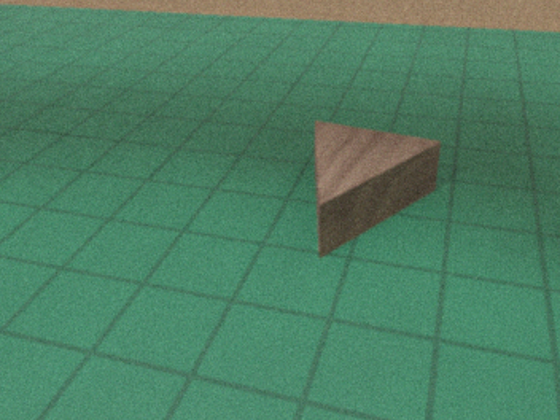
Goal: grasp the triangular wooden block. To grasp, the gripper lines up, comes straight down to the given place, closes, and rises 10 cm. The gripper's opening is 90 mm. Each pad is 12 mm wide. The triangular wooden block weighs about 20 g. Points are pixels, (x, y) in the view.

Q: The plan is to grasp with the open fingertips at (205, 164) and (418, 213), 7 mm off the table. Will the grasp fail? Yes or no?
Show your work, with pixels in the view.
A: Way in: clear.
The fingers overlap it by 15 mm from their tips.
Width at the pads: 28 mm
Once gripped, the pads press on it about 25° from head-on.
Weight: about 20 g
Center of mass: (358, 177), 9 mm horizontally from the middle of where it's gripped
The pads can hold that.
Answer: No
